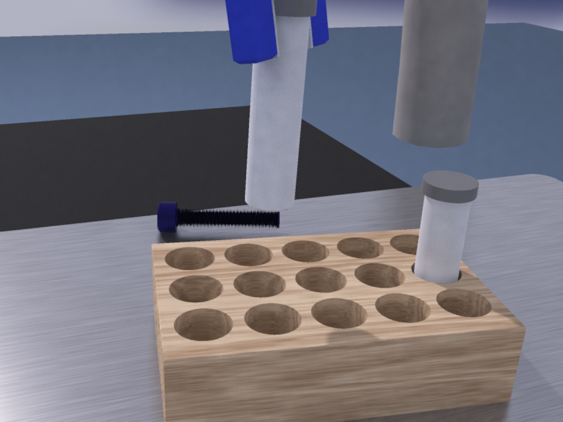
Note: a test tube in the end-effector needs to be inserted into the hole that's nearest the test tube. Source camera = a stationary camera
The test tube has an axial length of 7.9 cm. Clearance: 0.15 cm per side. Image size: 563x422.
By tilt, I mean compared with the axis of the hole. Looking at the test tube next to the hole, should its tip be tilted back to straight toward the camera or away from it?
Its tip should be tilted back away from the camera.
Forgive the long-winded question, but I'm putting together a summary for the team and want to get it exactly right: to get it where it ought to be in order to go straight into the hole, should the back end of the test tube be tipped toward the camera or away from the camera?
Toward
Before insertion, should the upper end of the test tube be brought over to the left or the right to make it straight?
left
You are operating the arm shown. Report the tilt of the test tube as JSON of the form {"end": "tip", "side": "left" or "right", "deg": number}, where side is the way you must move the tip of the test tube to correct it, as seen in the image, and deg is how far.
{"end": "tip", "side": "right", "deg": 1.6}
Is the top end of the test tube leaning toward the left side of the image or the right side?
Right side
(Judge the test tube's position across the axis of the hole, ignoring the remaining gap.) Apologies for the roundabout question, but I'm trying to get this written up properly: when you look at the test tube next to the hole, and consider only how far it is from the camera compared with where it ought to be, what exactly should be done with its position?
Move it farther from the camera
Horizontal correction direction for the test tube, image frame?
left
